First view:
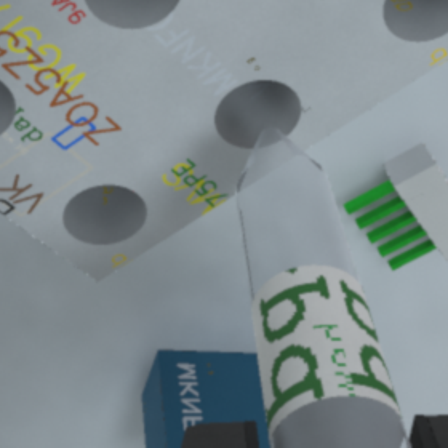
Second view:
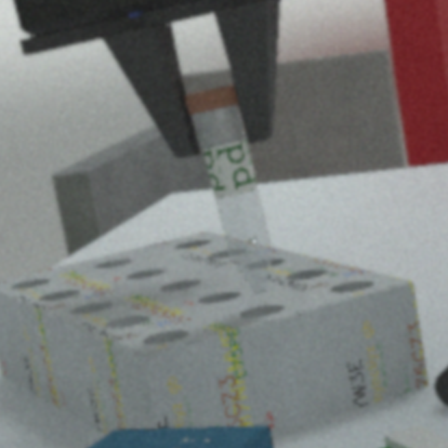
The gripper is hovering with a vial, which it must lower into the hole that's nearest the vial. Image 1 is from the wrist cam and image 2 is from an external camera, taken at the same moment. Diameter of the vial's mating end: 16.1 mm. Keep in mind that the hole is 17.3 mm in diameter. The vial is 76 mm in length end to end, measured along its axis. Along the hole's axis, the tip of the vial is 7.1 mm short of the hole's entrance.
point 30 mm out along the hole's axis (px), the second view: (247, 232)
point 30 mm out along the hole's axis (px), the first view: (297, 238)
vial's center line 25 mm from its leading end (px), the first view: (293, 238)
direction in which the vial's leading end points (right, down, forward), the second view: [0.21, 0.95, 0.22]
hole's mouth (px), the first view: (258, 115)
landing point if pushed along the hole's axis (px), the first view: (262, 111)
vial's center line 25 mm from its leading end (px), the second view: (244, 226)
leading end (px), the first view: (270, 136)
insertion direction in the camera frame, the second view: [0.13, 0.95, 0.28]

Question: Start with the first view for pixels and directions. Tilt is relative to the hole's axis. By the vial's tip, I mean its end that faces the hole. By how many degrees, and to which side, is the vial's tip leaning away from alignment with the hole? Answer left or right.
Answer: 4 degrees, right

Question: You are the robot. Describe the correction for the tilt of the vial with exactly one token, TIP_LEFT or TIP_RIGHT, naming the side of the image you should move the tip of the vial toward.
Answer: TIP_LEFT
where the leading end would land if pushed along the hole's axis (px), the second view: (264, 310)

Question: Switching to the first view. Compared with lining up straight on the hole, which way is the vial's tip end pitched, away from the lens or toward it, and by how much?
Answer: Away from the lens, 5°

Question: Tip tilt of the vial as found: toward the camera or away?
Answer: As found, the tip is tilted 5° away from the camera.
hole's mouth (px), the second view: (261, 311)
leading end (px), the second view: (261, 291)

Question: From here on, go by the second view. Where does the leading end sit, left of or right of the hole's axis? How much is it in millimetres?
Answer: 1.0 mm right

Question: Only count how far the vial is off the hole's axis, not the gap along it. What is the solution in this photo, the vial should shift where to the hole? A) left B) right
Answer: A
